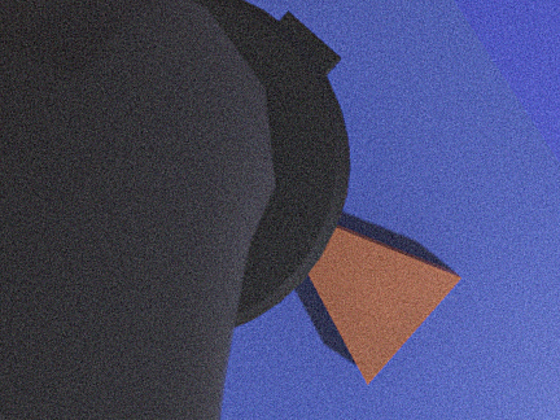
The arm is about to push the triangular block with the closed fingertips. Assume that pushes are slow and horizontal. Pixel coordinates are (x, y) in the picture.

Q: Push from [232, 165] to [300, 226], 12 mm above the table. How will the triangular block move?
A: It slides along with almost no turn.
